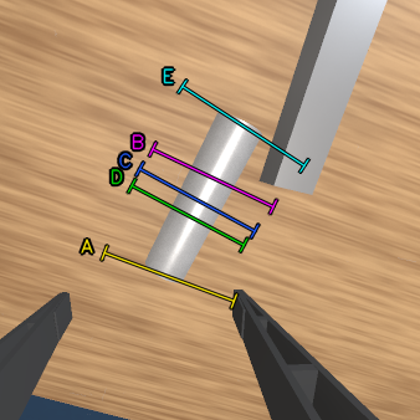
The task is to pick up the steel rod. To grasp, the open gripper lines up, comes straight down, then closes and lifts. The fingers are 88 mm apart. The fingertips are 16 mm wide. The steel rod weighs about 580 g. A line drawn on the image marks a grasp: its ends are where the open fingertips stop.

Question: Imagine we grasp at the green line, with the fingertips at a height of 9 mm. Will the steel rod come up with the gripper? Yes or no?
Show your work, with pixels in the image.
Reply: Open fingertips: (131, 185) and (243, 245)
Way in: clear.
The fingers overlap it by 21 mm from their tips.
Width at the pads: 30 mm
Once gripped, the pads press on it head-on.
Weight: about 580 g
Center of mass: (199, 202), 12 mm horizontally from the middle of where it's gripped
The pads can hold that.
Answer: Yes
